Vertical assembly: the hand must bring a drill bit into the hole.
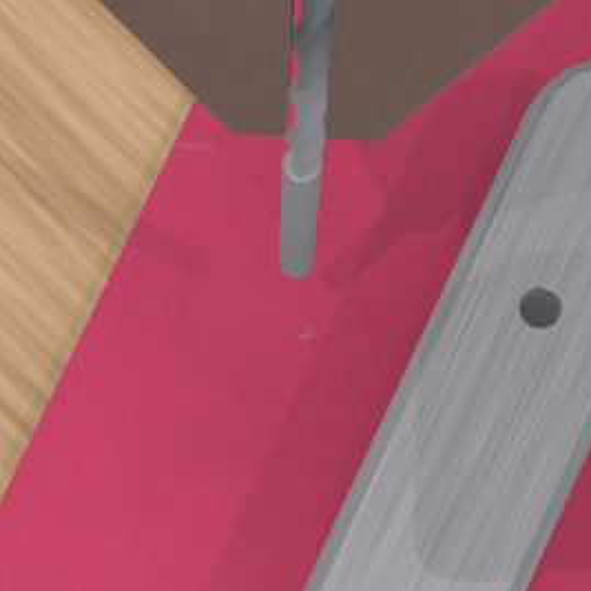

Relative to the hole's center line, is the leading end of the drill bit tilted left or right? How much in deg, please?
0°

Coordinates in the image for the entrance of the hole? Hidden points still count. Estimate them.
(540,307)

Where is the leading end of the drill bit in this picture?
(295,263)

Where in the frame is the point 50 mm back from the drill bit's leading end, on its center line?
(310,39)

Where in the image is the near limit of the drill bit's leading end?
(291,278)

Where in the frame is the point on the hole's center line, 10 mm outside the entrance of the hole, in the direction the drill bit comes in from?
(558,276)

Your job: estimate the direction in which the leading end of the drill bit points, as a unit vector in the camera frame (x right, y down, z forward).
[0.01, 0.08, 1.00]

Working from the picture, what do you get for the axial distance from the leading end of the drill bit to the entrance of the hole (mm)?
1.1 mm

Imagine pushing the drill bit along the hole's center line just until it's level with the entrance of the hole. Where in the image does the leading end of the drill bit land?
(295,266)

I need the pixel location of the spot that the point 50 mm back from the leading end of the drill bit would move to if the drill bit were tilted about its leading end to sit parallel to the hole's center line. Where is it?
(308,32)
